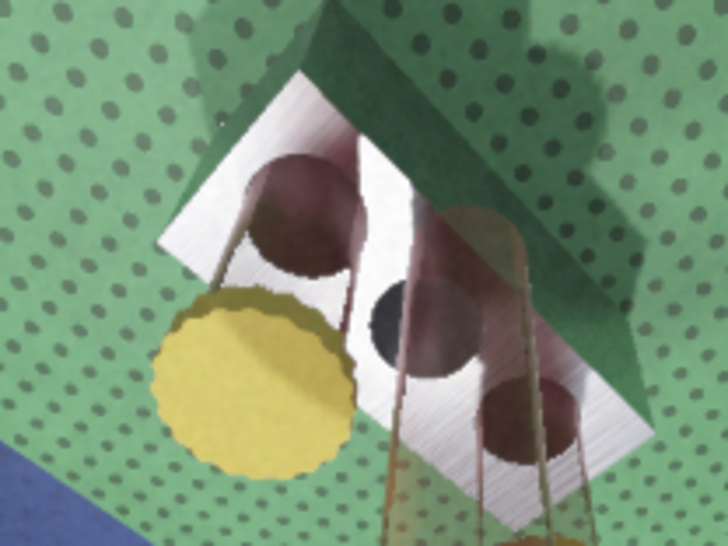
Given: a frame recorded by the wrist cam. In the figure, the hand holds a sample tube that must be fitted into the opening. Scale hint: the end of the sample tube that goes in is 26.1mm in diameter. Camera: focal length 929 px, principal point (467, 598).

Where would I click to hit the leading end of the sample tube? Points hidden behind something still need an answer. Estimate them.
(467, 261)
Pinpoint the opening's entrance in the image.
(426, 329)
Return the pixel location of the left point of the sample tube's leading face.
(413, 259)
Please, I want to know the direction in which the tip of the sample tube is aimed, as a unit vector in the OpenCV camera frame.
[0.00, -0.71, 0.70]
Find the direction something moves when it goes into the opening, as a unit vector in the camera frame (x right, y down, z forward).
[0.00, -0.71, 0.70]
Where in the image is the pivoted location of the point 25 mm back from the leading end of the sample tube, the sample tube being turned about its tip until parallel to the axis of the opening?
(467, 319)
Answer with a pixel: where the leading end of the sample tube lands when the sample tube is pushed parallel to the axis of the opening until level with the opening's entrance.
(467, 259)
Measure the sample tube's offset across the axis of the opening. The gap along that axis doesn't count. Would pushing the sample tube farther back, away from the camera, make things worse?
No
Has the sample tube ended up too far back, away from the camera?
No
